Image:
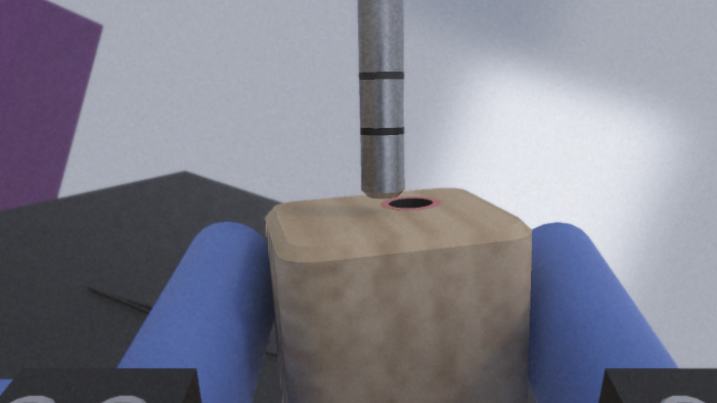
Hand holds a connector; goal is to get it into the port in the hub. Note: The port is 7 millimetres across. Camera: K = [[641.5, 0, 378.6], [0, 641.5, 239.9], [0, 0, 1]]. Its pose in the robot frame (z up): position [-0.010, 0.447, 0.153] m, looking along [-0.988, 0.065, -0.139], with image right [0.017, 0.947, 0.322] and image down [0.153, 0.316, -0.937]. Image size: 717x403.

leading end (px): (383,196)
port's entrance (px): (410,203)
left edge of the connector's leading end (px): (367,196)
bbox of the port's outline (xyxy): [388, 198, 433, 208]
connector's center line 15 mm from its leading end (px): (381,90)
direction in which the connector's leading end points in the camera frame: [0.01, 0.97, 0.22]
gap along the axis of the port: 2.5 mm
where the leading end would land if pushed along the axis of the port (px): (383,212)
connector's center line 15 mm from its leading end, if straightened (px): (378,91)
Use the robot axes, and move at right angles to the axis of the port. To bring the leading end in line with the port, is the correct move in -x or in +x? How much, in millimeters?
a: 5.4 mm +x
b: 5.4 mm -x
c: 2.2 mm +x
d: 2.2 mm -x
b
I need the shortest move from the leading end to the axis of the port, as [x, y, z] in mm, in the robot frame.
[-5.4, 3.8, 2.2]
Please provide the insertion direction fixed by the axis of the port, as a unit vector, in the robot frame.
[-0.13, 0.36, -0.92]
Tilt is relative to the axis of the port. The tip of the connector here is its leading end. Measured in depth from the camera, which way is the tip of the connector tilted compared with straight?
Toward the camera
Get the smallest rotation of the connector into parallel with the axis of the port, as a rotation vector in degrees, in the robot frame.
[2, 3, 1]
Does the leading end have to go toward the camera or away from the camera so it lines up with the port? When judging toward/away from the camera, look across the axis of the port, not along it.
away
